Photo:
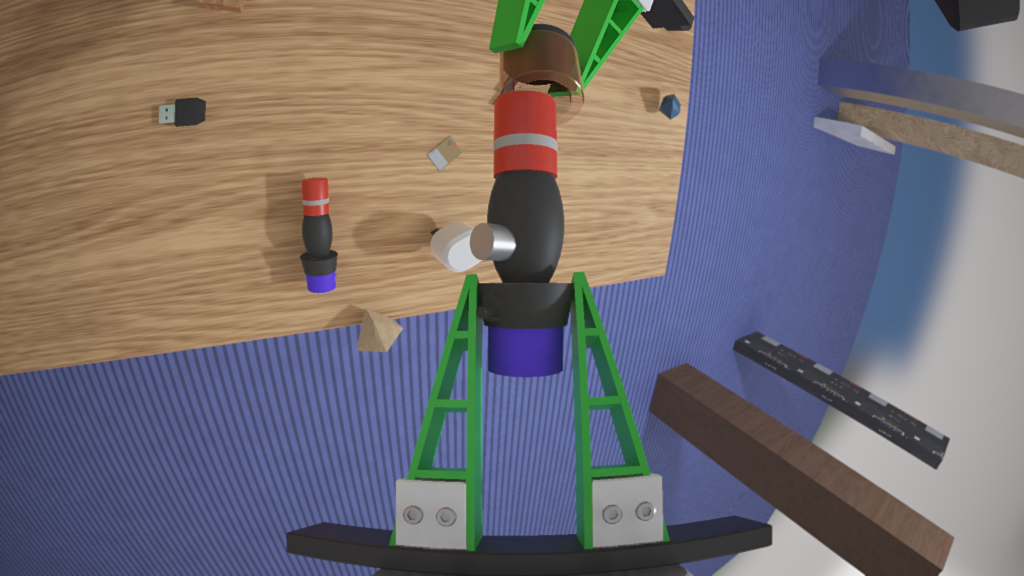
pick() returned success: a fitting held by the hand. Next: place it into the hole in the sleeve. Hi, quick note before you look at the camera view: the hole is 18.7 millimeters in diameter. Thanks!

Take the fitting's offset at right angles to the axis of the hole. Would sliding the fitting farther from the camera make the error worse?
No
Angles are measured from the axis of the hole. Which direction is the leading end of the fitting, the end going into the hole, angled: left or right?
right
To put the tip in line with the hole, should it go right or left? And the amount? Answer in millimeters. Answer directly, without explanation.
5 mm right
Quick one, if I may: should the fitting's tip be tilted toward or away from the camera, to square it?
Away
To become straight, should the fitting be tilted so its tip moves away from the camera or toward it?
It should be tilted so its tip moves away from the camera.
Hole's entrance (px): [542, 101]
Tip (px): [524, 102]
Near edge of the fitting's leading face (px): [523, 90]
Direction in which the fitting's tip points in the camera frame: [0.00, -1.00, -0.01]
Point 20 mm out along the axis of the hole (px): [545, 150]
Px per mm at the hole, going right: 3.2
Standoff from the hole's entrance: 7 mm
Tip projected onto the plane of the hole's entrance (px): [524, 85]
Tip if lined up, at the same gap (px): [543, 117]
